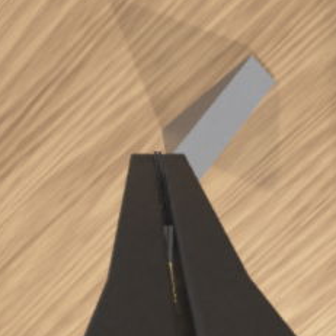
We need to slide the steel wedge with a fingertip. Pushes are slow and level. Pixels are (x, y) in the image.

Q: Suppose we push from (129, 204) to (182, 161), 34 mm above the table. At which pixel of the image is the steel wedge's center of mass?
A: (207, 125)

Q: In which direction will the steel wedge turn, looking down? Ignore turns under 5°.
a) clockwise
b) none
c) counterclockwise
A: b
